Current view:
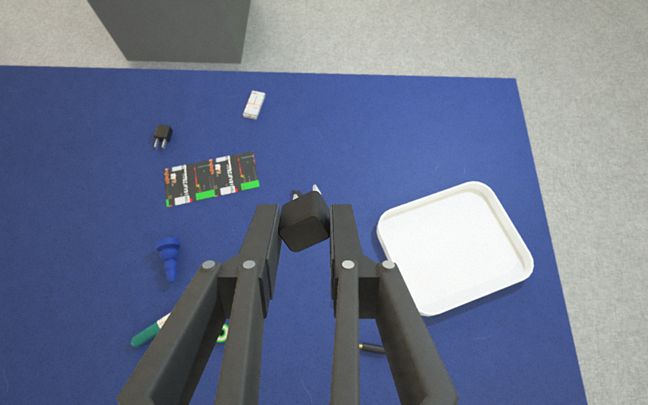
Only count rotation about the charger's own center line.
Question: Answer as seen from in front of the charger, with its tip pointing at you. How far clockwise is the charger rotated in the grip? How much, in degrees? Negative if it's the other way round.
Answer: 29

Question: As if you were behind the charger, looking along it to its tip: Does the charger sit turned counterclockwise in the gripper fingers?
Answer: Yes

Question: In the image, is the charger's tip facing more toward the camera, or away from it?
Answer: Away

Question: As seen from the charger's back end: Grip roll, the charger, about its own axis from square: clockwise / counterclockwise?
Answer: Counterclockwise

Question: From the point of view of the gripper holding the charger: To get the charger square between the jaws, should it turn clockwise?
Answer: Yes
